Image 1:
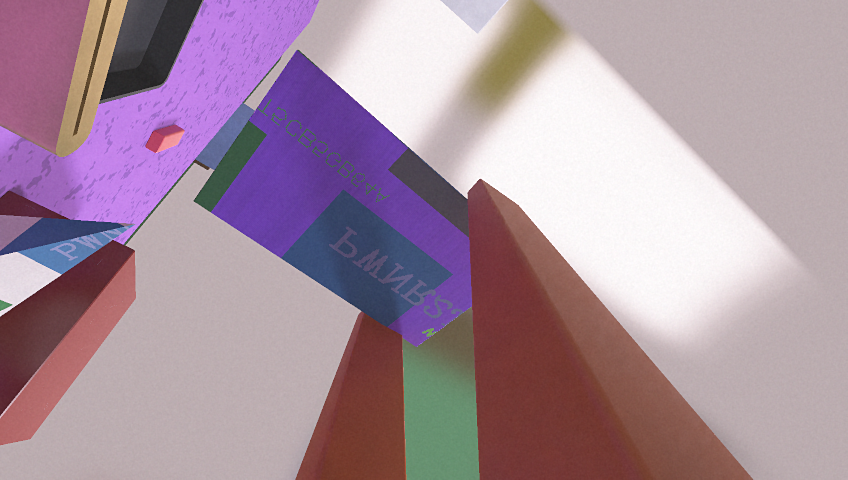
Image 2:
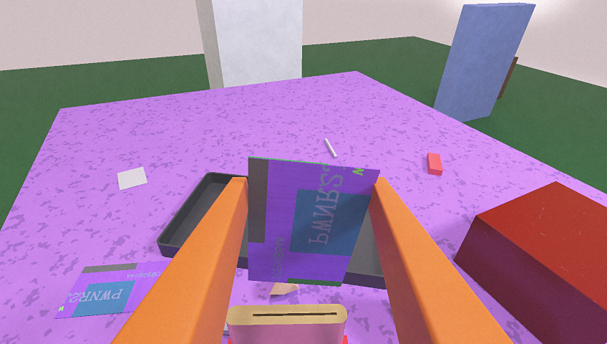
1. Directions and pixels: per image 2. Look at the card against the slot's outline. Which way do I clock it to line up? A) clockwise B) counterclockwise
B
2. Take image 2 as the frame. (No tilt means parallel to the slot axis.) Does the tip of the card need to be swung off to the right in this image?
Yes.
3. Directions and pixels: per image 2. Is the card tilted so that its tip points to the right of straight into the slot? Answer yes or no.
no
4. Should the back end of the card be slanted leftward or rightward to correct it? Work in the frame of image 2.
It should be slanted leftward.
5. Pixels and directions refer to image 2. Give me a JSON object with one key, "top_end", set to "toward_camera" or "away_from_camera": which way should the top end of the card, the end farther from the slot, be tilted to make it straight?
{"top_end": "away_from_camera"}
